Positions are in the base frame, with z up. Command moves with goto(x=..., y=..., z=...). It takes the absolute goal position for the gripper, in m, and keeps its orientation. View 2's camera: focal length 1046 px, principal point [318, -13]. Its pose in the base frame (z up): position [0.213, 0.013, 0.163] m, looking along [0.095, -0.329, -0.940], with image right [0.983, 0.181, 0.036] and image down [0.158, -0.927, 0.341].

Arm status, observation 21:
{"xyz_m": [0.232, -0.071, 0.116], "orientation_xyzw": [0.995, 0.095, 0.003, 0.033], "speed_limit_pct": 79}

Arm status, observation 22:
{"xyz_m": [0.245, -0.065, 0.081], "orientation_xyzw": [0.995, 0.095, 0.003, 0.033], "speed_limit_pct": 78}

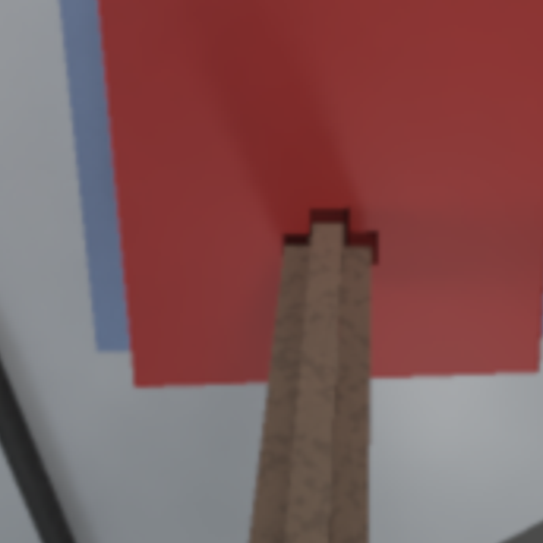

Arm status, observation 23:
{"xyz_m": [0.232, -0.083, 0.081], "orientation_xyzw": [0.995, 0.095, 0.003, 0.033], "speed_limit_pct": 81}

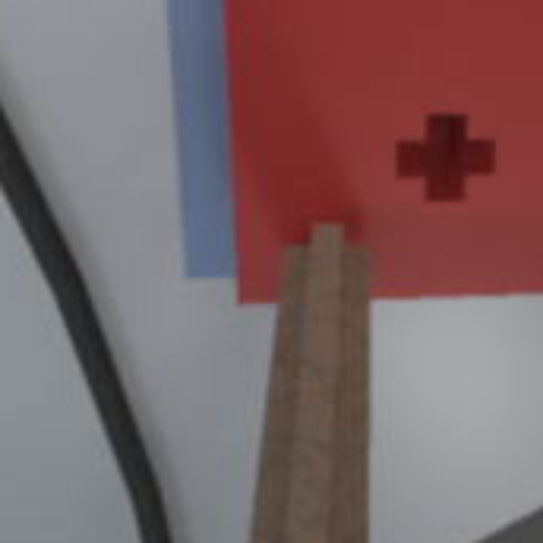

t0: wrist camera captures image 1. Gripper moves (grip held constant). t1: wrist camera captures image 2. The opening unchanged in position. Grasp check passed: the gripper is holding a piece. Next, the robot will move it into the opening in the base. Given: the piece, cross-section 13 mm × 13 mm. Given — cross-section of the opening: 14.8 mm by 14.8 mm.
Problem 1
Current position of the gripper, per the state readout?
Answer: [0.232, -0.083, 0.081]
